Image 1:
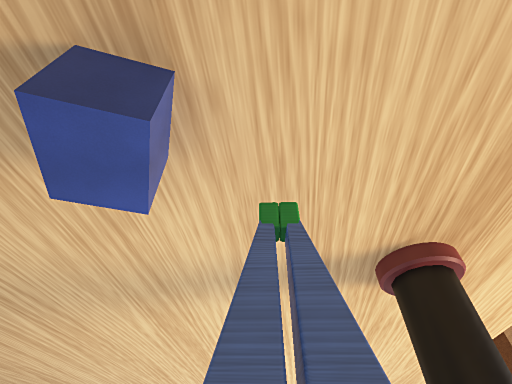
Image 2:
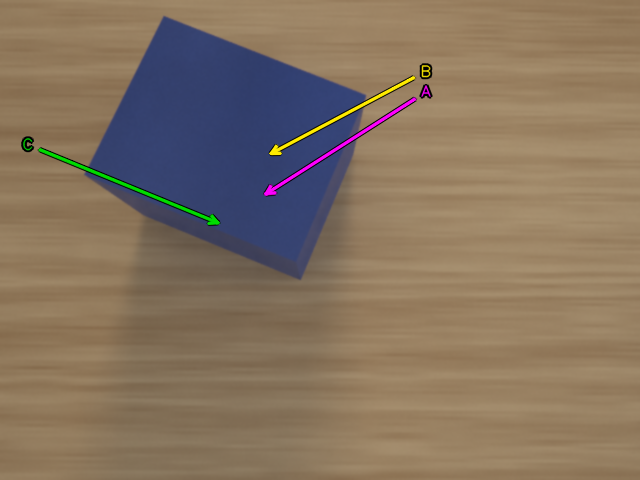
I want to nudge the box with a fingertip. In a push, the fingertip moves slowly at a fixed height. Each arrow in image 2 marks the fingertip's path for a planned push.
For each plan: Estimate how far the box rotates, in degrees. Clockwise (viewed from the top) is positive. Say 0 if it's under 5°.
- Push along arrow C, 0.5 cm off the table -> -24
